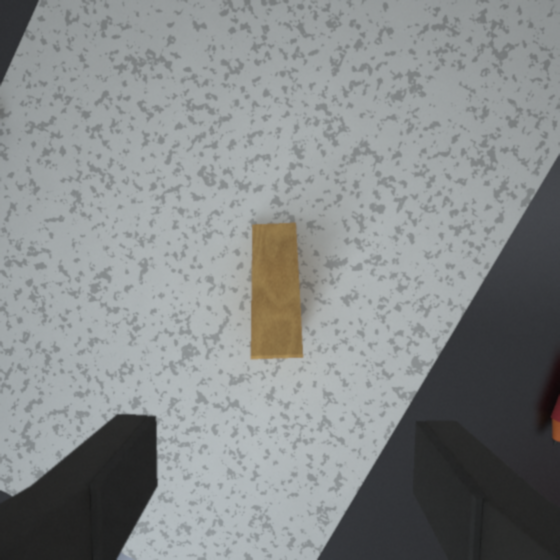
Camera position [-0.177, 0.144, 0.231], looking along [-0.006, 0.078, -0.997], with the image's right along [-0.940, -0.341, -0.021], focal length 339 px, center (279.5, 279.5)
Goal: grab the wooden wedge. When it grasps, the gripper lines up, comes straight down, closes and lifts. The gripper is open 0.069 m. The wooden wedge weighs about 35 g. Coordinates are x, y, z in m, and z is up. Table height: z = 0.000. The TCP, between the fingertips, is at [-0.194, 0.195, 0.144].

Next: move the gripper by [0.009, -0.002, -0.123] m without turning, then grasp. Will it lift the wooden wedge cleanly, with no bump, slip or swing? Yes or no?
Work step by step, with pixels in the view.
Open fingertips: [219, 330] and [328, 331]
Their height above the table: 0.020 m
Way in: clear.
The fingers overlap it by 0.026 m from their tips.
Width at the pads: 0.029 m
Once gripped, the pads press on it head-on.
Weight: about 35 g
Center of mass: [276, 301], 0.021 m horizontally from the middle of where it's gripped
The pads can hold that.
Answer: Yes

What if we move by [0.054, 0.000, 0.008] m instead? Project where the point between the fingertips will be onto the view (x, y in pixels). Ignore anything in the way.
[77, 397]

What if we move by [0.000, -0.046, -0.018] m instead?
[335, 287]

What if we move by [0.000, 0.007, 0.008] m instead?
[274, 497]

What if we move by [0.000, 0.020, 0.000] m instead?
[259, 518]

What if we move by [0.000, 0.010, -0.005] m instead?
[272, 475]

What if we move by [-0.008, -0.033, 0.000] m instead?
[355, 351]

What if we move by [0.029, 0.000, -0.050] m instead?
[219, 359]
